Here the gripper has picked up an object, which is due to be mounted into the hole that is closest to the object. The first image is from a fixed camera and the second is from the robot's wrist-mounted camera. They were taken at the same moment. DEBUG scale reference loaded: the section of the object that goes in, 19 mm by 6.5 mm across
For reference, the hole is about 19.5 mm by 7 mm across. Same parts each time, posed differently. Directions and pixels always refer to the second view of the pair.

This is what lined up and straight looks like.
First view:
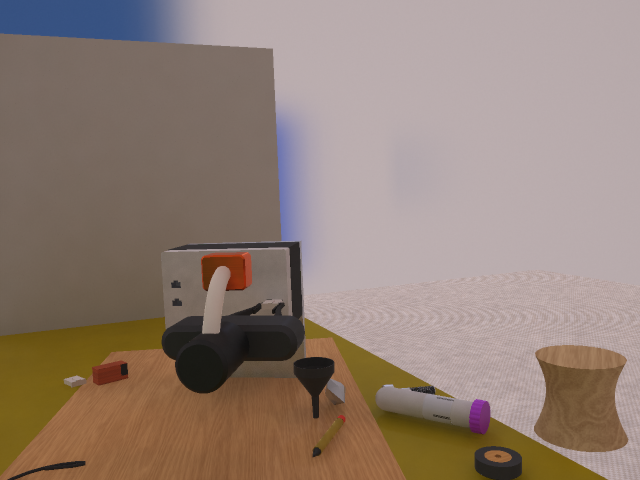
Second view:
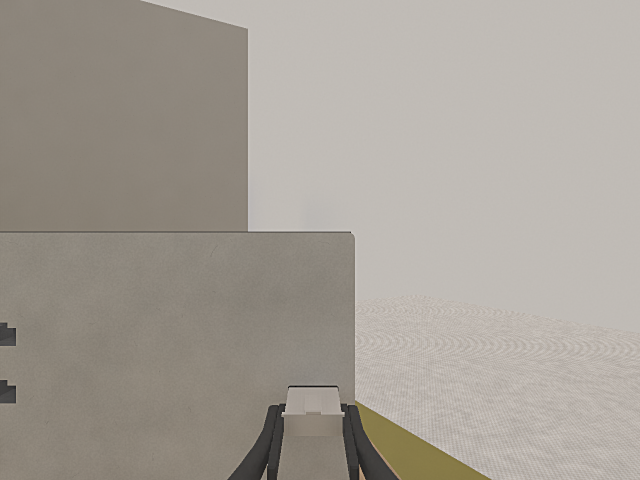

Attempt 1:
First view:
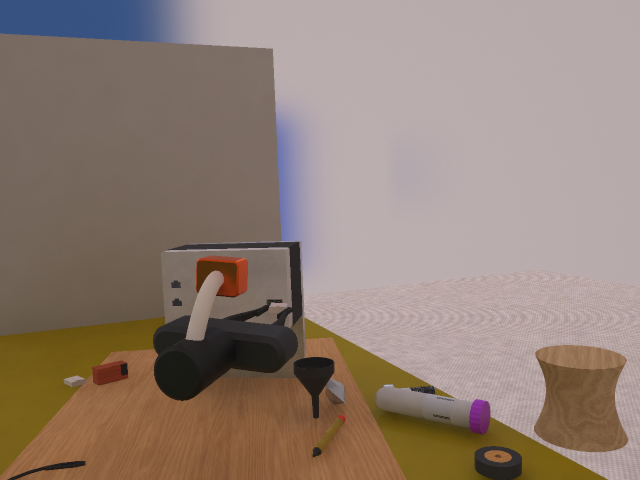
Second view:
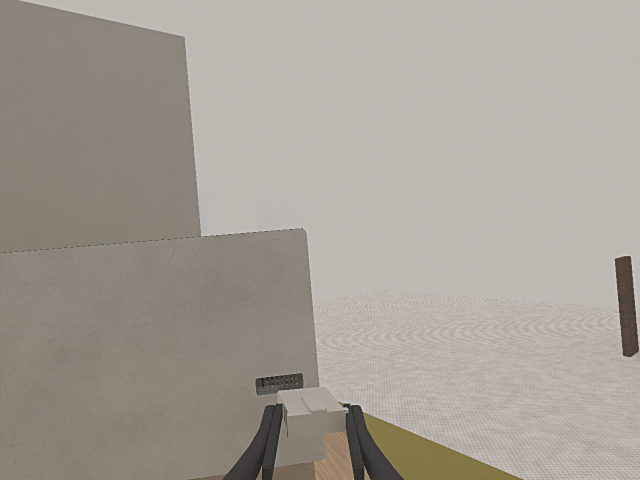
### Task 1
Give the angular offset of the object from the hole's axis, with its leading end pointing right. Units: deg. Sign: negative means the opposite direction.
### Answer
-8

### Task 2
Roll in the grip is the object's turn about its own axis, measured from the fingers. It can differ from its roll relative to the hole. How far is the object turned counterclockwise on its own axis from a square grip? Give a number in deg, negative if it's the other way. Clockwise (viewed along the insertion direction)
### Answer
0

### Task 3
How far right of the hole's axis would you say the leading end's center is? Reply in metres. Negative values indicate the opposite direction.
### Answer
0.008

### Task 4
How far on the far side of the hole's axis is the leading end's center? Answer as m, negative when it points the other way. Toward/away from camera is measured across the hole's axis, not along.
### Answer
0.002
